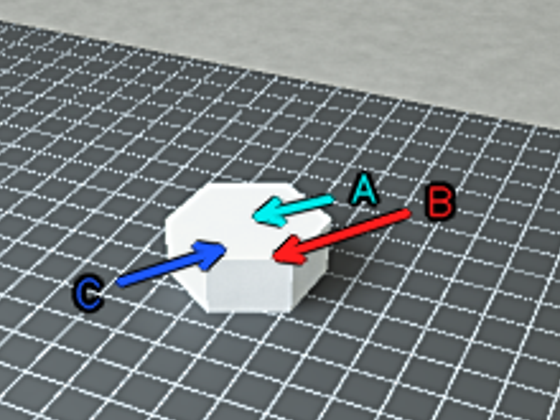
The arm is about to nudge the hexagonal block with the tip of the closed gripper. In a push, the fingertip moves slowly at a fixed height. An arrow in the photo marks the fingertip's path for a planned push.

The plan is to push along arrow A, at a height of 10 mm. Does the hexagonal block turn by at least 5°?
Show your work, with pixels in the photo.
The push goes from (329, 199) to (259, 216).
In the photo, it goes mostly left.
The center of mass is at (248, 245).
The push's line passes above the center of mass.
Pushing left, above the center of mass, turns it counterclockwise.
Answer: Yes
